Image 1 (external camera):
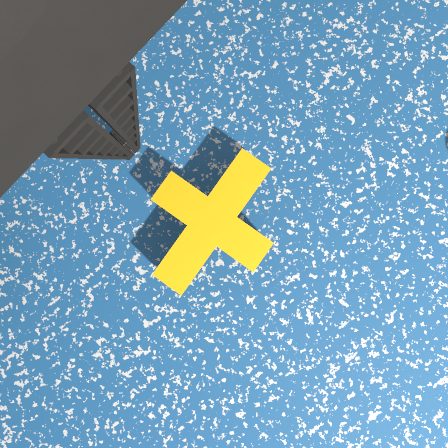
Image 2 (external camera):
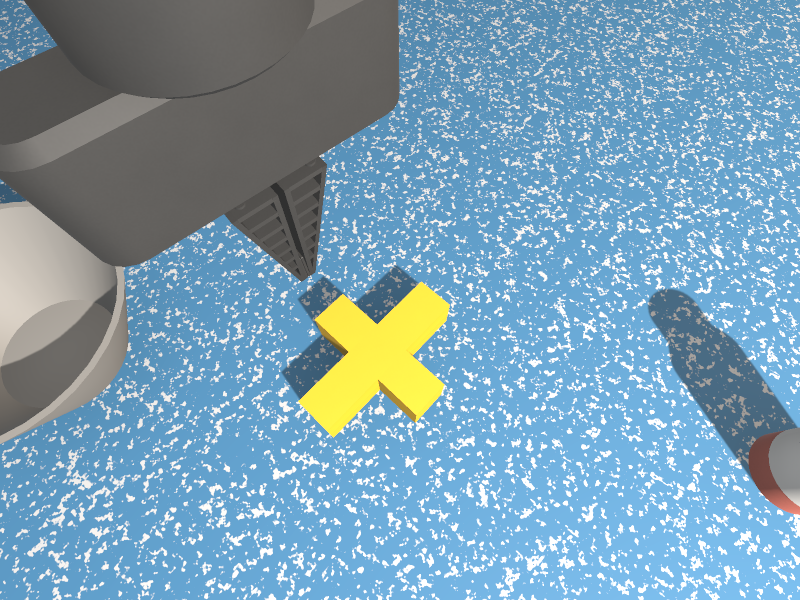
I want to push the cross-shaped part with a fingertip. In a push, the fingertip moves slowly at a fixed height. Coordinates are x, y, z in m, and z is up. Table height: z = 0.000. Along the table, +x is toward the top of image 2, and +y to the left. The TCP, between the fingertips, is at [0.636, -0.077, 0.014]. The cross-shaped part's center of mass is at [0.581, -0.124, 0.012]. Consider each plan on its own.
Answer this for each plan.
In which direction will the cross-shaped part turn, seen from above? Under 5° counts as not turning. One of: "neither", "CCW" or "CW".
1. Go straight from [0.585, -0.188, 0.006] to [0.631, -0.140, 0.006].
CCW
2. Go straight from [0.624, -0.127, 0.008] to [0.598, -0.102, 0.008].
CCW
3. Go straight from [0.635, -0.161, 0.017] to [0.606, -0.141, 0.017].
neither
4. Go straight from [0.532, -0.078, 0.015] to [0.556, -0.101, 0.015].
neither
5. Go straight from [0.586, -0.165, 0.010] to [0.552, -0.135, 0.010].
CW
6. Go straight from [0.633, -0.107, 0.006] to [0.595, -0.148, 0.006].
CW
